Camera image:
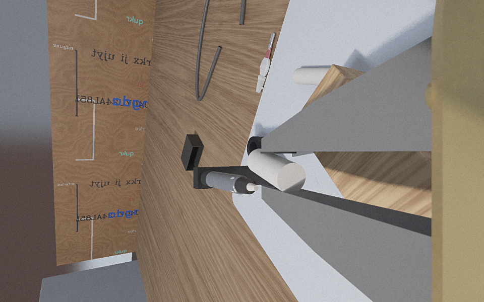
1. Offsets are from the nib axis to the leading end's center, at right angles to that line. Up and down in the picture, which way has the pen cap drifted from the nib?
Up
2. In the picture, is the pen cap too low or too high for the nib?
It's too high in the picture.
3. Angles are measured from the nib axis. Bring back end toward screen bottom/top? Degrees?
Toward screen top, 11°
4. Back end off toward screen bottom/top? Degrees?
Toward screen bottom, 11°
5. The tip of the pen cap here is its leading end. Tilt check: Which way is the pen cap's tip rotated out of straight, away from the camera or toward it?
The tip is rotated 11° away from the camera.
